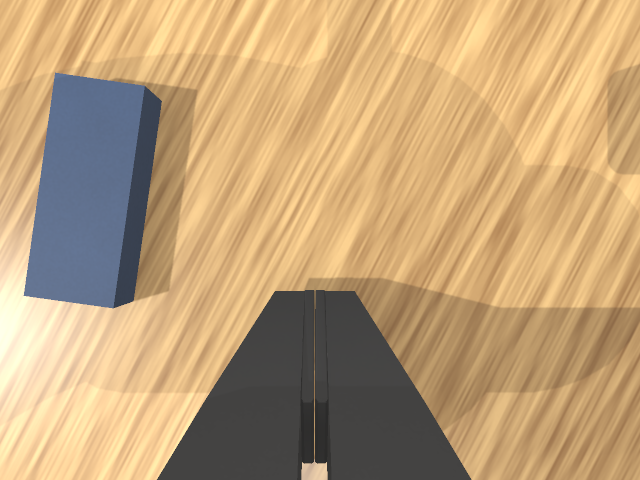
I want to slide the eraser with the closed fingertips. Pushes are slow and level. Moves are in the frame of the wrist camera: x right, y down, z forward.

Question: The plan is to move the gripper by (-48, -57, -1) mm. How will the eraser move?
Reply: It slides, and turns counterclockwise by about 25° (seen from above).
